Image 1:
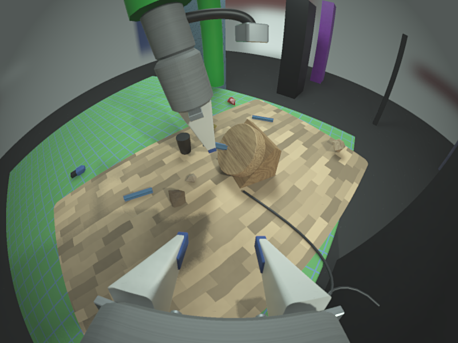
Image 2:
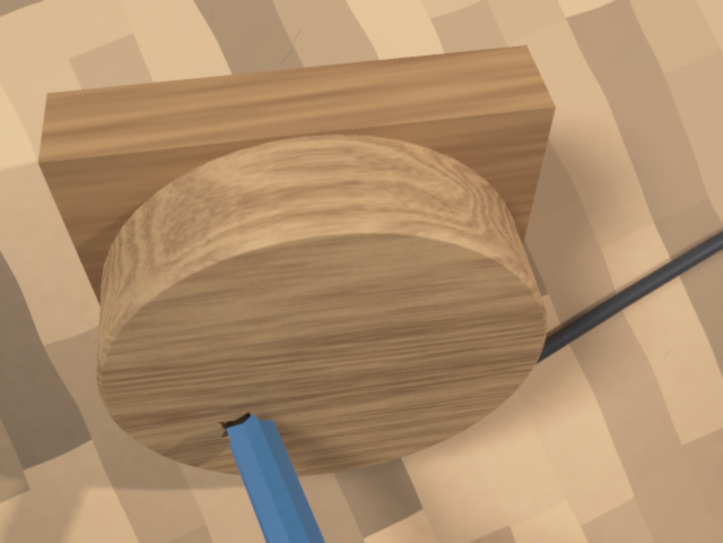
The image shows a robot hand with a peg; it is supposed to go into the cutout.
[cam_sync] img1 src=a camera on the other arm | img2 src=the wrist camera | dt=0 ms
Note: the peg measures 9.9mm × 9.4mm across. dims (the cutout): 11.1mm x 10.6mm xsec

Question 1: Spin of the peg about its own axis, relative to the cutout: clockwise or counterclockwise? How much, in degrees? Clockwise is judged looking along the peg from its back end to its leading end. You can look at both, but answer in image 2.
3 deg clockwise
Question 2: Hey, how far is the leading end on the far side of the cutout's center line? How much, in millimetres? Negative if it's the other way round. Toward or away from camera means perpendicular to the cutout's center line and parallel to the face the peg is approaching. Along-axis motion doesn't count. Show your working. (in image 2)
Image 2: leading end at (247, 427), cutout at (242, 427)
Image 1: leading end at (225, 147), cutout at (225, 148)
Let g be the gap along the axis, d the offset away from image 2's camera, and s the offset to the right in image 2
s ≈ 1.0 mm
In image 2 it looks 0.2 mm out along the axis: 0.88 g + 0.48 d = 0.2
In image 1 it looks -1.4 mm across the axis (down is positive): 0.88 d + 0.48 s = -1.4
Solving: g = 1.4 mm, d = -2.1 mm
Answer: -2.1
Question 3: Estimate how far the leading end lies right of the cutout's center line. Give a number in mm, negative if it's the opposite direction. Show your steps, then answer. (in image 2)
Leading end at (247, 427), cutout at (242, 427)
Gap along the axis ≈ 1.4 mm
Pushed straight in, it lands at (247, 421)
Its miss has a component of 5.0 px right
Scale that way ≈ 5.1 px/mm
Offset = 5.0 / 5.1 = 1.0 mm
Answer: 1.0
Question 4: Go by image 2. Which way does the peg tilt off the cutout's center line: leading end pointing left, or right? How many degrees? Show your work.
Leading end at (247, 427)
20 mm back along its center line: (283, 517)
If it were straight, that would be at (255, 526)
The difference has a component of 29.1 px right
At about 5.56 px/mm, that's 29.1 / 5.56 = 5.2 mm
Its back end leans asin(5.2 / 20) = 15° that way, so its leading end points left
Answer: 15 deg left
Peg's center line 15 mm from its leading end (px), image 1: (220, 146)
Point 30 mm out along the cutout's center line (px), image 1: (211, 142)
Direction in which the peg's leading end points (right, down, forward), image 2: [-0.41, -0.71, 0.58]
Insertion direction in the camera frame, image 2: [-0.16, -0.77, 0.62]
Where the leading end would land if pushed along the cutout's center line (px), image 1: (226, 147)
